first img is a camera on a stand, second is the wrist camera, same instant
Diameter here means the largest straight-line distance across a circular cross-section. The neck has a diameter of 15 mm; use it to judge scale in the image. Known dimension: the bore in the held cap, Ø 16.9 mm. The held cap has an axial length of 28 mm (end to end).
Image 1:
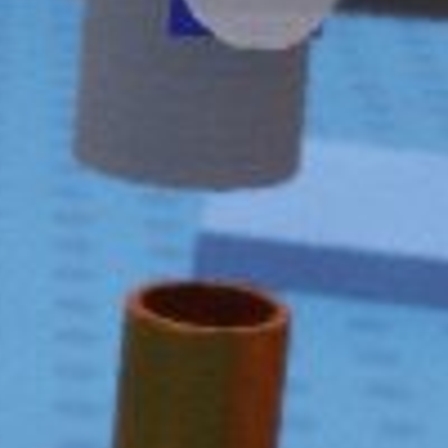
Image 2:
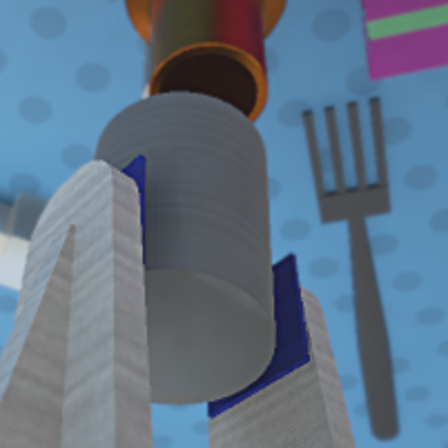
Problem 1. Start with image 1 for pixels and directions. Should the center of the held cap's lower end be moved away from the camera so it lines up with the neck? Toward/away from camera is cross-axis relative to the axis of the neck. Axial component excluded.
No
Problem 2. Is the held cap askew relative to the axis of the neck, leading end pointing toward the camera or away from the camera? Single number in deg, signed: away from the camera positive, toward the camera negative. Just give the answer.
-2
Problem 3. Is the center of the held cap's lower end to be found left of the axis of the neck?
Yes
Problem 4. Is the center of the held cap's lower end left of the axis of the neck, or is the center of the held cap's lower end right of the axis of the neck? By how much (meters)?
Left, 0.0032 m
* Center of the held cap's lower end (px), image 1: [185, 163]
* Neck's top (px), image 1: [209, 305]
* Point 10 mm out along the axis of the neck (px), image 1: [219, 196]
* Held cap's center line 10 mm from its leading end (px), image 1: [195, 51]
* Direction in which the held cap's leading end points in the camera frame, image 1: [-0.10, 0.97, 0.22]
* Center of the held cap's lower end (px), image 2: [179, 163]
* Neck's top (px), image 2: [208, 95]
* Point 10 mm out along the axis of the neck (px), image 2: [209, 146]
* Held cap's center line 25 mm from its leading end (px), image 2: [171, 321]
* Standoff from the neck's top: 0.0124 m
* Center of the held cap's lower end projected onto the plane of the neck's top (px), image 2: [180, 99]
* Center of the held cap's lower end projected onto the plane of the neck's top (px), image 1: [172, 297]
